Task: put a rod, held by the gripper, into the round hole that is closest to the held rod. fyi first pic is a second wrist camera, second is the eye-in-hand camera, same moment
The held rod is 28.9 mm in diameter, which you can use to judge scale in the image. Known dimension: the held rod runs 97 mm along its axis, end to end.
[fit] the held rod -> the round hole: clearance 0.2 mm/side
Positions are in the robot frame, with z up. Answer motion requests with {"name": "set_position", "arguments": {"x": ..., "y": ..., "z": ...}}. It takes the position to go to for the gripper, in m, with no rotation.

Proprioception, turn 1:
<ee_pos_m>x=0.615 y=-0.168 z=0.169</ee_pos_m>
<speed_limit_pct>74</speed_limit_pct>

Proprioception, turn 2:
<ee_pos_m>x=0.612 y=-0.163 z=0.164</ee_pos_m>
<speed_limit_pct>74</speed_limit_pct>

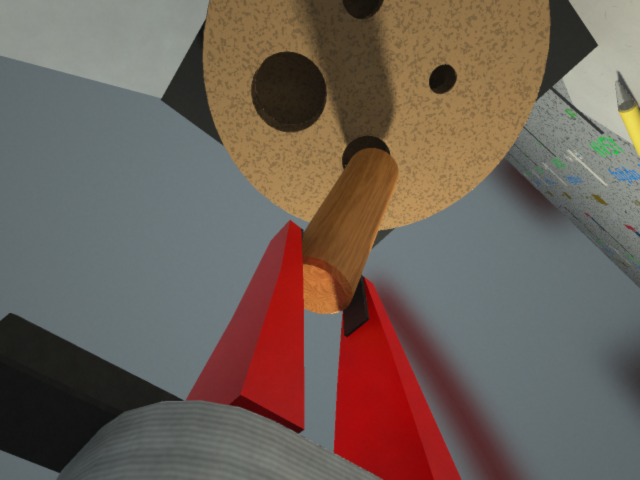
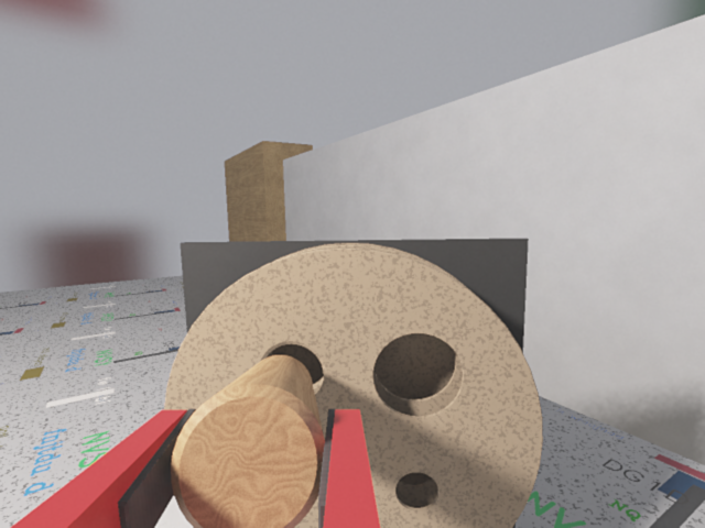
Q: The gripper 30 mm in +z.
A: {"name": "set_position", "arguments": {"x": 0.612, "y": -0.163, "z": 0.194}}
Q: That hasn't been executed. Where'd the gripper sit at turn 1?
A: x=0.615 y=-0.168 z=0.169
